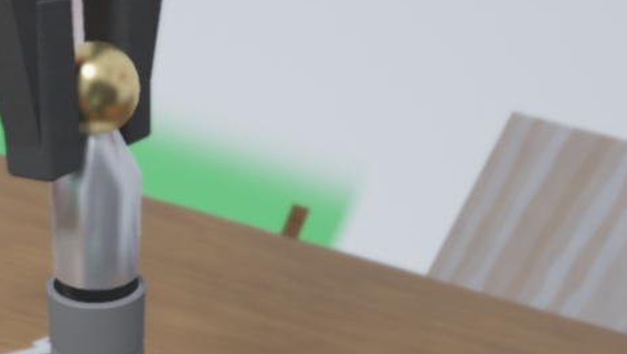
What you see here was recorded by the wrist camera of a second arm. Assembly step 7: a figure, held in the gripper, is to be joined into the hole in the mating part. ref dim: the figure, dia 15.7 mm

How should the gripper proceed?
It's lined up and straight, so push it straight in.
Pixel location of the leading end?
(95, 271)
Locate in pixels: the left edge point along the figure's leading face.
(56, 272)
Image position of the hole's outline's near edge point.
(96, 303)
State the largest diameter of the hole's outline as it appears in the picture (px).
86
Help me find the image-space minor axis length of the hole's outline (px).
39
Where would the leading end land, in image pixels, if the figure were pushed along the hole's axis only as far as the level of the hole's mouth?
(96, 282)
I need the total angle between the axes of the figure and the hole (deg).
1
